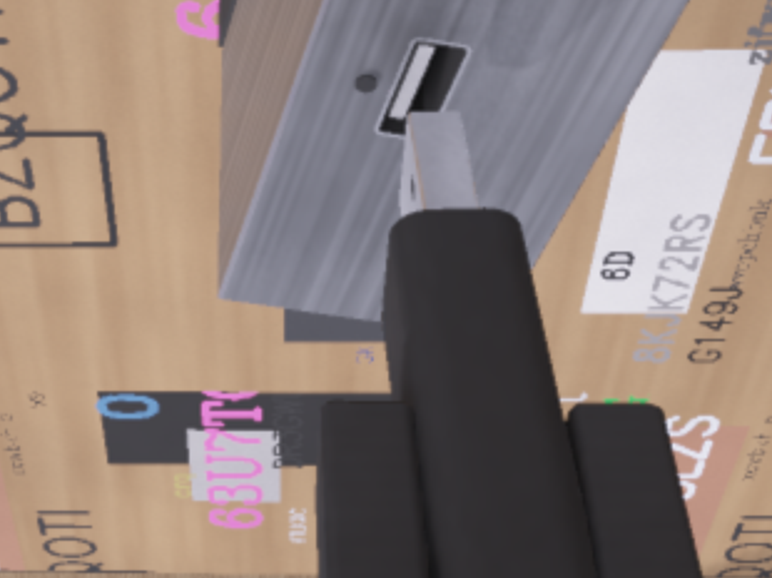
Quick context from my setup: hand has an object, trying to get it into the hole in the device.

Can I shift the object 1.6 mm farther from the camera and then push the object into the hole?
Not yet. That move goes the wrong way. Tilt the object's rear end 2 deg left, pivoting on its tip. Turn it 13 deg clockwise, as seen from its rear end. Shift the object 1.6 mm closer to the camera. Then guide it straight in.
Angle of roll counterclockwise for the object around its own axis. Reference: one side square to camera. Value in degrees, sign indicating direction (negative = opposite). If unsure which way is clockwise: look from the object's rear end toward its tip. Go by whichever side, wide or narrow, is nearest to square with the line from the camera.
-10
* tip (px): [428, 155]
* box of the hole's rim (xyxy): [376, 39, 469, 139]
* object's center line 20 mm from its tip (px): [462, 354]
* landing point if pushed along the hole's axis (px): [422, 102]
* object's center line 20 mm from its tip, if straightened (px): [452, 353]
